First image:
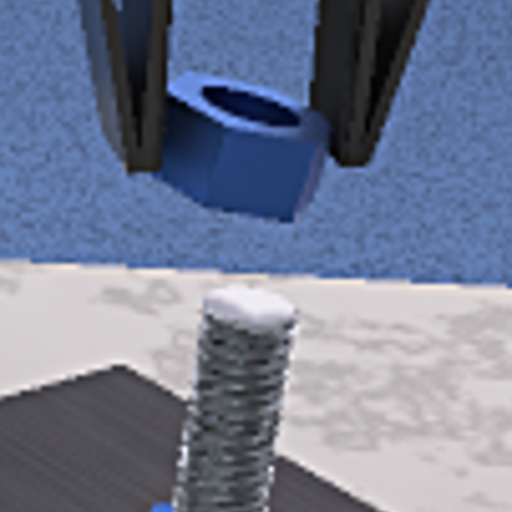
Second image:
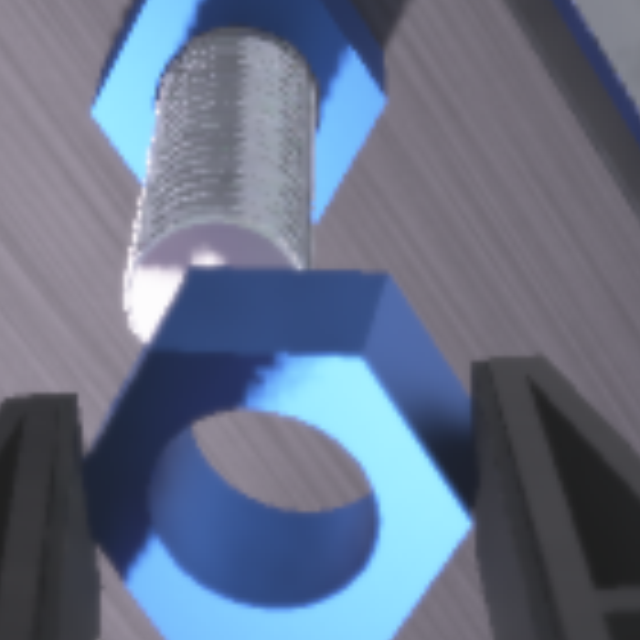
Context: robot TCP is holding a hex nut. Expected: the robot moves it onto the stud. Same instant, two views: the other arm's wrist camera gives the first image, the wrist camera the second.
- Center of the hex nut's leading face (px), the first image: [226, 186]
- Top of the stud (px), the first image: [251, 305]
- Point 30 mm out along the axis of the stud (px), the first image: [286, 71]
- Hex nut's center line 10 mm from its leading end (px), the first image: [250, 108]
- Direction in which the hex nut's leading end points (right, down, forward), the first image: [-0.28, 0.90, 0.35]
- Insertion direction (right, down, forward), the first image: [-0.13, 0.90, 0.41]
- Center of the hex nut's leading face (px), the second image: [296, 417]
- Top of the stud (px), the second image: [217, 301]
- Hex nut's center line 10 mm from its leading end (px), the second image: [264, 510]
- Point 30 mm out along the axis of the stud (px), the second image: [189, 559]
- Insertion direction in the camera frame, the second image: [0.04, -0.51, 0.86]
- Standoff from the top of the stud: 15 mm
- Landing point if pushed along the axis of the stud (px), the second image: [301, 297]
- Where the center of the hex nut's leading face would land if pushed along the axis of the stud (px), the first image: [209, 304]
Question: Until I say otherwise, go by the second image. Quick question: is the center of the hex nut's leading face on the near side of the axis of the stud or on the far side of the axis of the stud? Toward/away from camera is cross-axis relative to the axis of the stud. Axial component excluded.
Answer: Near side
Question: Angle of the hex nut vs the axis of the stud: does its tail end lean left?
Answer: Yes
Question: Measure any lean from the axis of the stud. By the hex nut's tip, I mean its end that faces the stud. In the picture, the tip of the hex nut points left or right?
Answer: right
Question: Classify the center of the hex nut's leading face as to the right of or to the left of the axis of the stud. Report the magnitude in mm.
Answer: Right, 5 mm
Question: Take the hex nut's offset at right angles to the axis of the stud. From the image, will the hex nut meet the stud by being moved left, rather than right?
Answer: Yes
